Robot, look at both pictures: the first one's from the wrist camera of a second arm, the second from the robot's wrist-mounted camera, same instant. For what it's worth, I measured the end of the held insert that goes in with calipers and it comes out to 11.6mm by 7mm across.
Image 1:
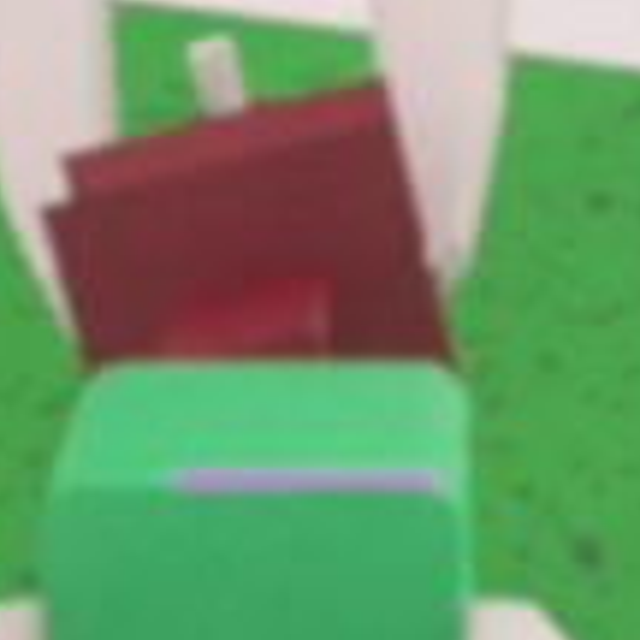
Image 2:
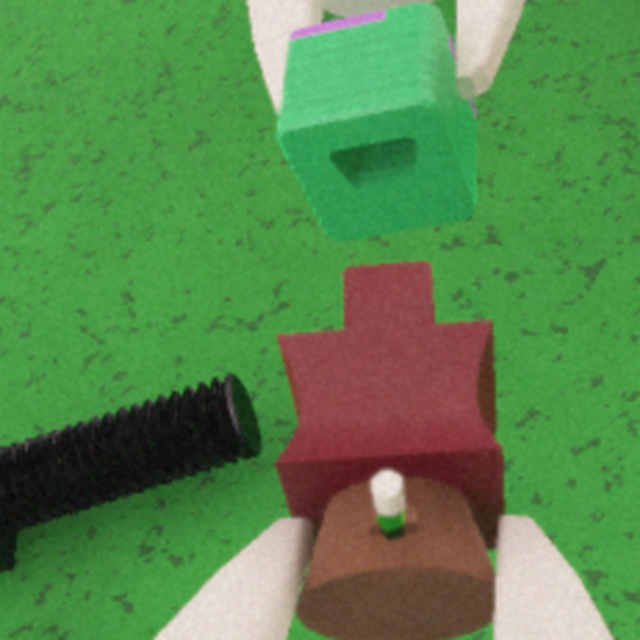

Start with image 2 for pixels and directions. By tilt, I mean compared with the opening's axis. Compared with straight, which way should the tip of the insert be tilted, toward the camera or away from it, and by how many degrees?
Away from the camera, 3°

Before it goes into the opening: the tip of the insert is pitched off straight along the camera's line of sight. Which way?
Toward the lens

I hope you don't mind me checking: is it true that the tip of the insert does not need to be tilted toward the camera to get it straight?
Yes

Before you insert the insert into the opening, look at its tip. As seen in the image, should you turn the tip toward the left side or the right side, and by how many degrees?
The right side, 4 degrees

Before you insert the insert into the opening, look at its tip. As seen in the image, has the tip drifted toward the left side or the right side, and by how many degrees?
The left side, 4 degrees

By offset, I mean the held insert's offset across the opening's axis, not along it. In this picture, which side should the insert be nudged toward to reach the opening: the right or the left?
It should be nudged toward the left.

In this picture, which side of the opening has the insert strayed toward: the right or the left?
It has strayed toward the right.

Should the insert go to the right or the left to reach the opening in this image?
The left

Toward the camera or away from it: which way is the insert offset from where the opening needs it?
Toward

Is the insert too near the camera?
Yes

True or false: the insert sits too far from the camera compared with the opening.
False

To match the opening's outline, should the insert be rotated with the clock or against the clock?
against

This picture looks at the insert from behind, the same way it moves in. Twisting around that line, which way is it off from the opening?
Clockwise.

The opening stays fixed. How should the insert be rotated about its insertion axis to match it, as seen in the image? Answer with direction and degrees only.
counterclockwise 13 degrees
